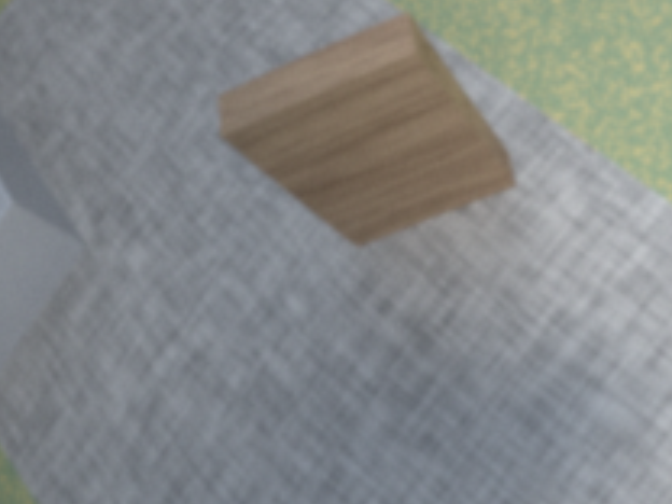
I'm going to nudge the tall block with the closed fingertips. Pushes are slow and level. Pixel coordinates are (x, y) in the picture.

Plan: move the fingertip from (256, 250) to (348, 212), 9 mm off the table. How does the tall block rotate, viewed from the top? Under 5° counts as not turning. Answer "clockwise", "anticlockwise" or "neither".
neither
